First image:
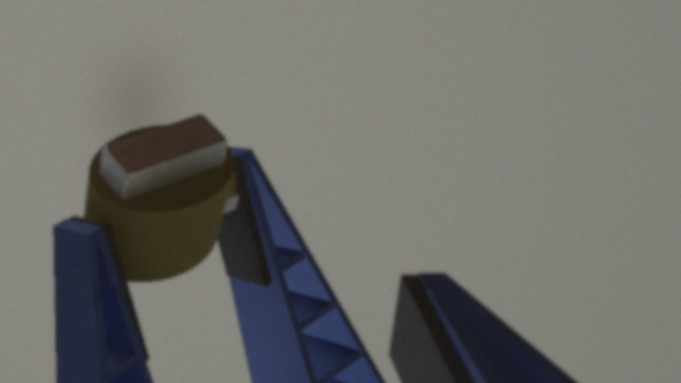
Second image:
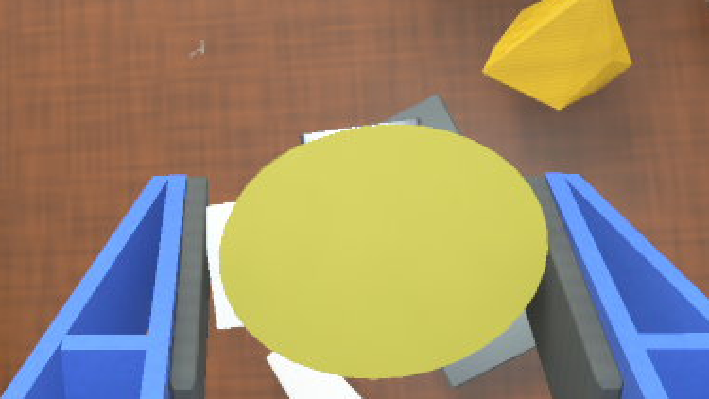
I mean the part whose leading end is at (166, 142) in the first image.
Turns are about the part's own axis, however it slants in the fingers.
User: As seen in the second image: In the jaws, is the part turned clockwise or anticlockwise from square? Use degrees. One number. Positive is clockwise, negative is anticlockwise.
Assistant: -7.7

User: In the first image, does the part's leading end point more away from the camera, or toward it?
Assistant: Toward

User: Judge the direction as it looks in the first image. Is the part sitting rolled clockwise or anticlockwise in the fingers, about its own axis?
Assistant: Clockwise

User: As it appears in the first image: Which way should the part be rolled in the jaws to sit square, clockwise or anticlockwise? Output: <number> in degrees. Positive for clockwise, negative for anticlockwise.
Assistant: -7.7

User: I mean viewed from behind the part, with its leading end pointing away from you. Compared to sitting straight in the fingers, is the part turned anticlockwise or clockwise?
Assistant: Anticlockwise
